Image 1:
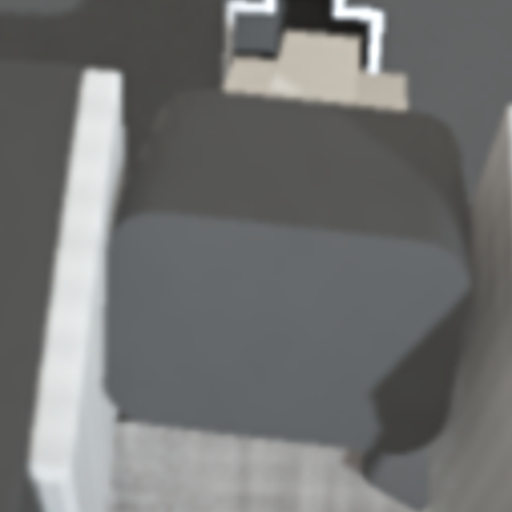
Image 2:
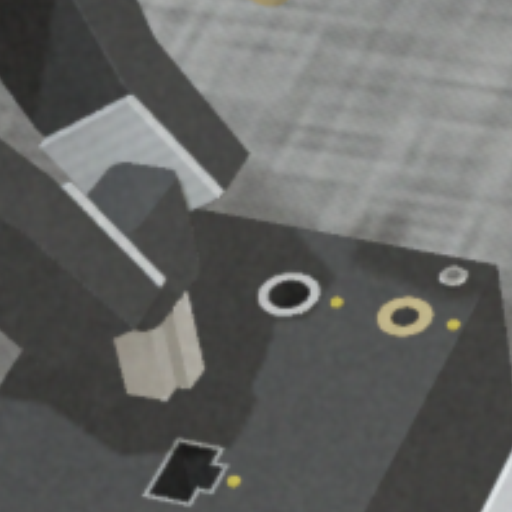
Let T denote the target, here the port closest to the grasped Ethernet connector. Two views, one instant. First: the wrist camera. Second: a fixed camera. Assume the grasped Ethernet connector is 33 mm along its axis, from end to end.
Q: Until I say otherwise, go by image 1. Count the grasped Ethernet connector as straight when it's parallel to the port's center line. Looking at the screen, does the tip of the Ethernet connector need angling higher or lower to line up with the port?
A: Lower

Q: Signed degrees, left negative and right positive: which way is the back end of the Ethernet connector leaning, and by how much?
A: -5°

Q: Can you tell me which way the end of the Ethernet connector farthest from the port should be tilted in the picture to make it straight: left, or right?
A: Right

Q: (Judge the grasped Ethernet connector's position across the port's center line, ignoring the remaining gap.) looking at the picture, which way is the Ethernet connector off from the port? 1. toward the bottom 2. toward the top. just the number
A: 2

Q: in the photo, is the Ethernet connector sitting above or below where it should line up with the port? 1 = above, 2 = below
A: 1
